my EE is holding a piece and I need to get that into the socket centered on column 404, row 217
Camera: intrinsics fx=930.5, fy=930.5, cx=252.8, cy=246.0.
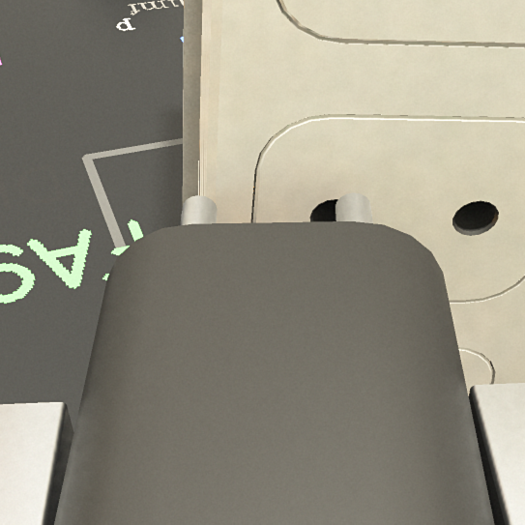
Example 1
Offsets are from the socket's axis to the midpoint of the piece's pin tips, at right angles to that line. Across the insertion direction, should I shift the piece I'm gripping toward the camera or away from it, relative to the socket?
I should shift it away from the camera.
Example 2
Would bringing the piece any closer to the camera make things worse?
Yes
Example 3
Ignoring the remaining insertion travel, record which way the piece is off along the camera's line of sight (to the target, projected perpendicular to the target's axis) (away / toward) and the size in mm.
Toward, 9 mm
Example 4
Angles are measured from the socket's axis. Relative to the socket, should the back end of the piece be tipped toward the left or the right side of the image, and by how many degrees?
Toward the right side, 4 degrees
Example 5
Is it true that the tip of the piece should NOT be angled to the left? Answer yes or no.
no
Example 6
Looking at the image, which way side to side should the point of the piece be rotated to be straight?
Left
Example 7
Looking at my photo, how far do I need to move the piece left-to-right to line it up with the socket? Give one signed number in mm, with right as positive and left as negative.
+16 mm
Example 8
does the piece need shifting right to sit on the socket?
yes
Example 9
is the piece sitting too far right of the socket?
no
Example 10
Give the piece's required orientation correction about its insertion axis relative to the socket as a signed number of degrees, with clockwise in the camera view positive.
5°
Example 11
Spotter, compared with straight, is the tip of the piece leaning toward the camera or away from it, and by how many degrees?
Away from the camera, 4°
